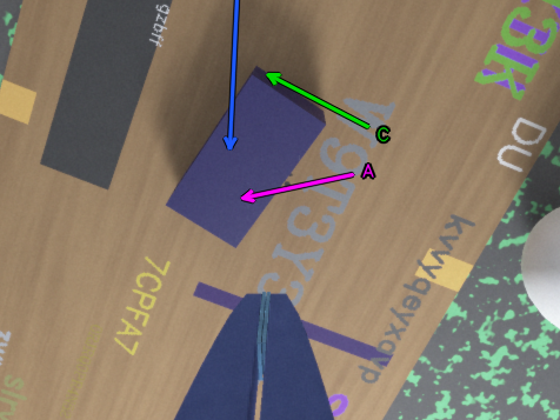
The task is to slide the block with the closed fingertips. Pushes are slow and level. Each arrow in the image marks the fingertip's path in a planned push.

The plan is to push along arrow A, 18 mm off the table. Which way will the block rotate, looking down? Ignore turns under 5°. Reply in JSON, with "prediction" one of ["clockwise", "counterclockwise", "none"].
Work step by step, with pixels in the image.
The push goes from (352, 174) to (243, 198).
In the image, it goes mostly left.
The center of mass is at (246, 157).
The push's line passes below the center of mass.
Pushing left, below the center of mass, turns it clockwise.
Answer: {"prediction": "clockwise"}
